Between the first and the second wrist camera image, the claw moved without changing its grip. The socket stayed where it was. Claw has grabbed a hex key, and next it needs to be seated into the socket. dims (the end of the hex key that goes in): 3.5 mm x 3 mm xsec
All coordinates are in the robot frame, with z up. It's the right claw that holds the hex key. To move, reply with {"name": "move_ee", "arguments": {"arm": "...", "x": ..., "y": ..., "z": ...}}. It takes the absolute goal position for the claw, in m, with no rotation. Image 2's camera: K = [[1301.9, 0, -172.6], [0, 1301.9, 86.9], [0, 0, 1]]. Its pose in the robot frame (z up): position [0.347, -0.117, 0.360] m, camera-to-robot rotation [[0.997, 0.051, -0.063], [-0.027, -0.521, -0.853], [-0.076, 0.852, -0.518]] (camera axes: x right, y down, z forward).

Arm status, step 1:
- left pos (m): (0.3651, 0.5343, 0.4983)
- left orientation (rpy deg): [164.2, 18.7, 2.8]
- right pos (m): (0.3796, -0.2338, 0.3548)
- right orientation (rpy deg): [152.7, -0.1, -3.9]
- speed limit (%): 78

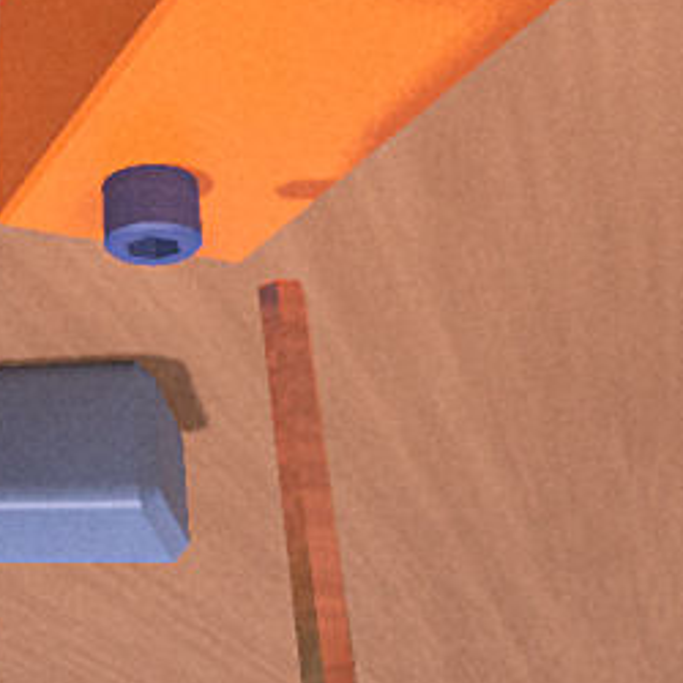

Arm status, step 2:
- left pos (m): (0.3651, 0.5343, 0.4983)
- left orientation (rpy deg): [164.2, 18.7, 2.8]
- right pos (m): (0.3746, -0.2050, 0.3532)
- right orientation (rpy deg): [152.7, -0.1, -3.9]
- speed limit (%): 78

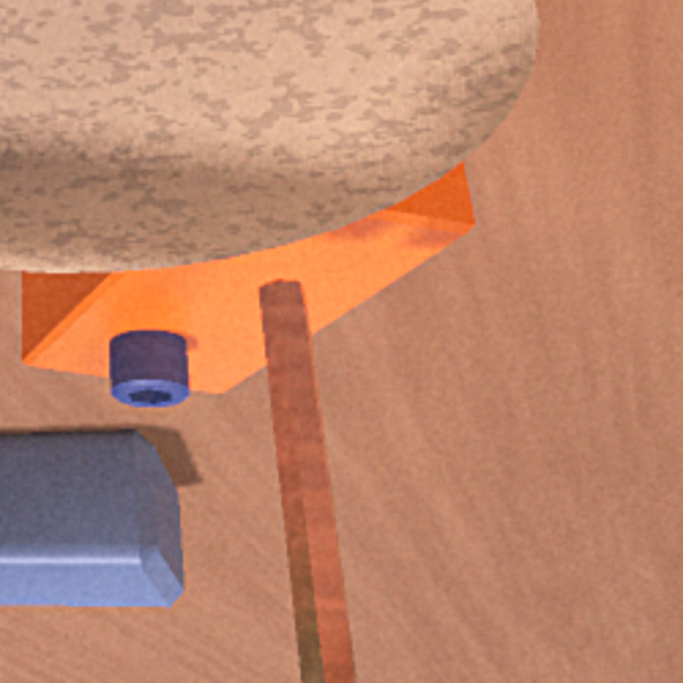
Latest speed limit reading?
78%
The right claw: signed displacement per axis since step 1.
(-0.0050, 0.0288, -0.0016)
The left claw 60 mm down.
{"name": "move_ee", "arguments": {"arm": "left", "x": 0.3651, "y": 0.5343, "z": 0.4383}}
